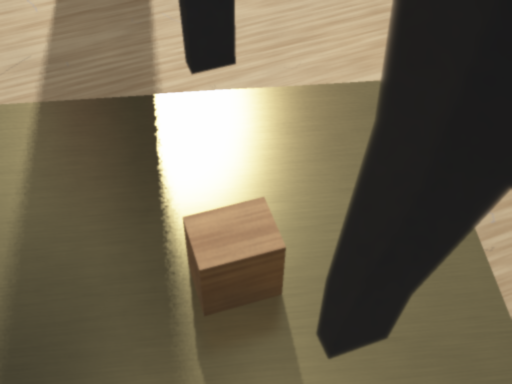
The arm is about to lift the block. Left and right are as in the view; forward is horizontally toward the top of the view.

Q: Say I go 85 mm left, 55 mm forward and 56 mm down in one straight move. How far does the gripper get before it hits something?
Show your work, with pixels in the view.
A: Path of the gripper's tip: (269, 176) to (22, 160)
Height above the table: 108 mm to 52 mm
Nothing is in the way.
Answer: All the way
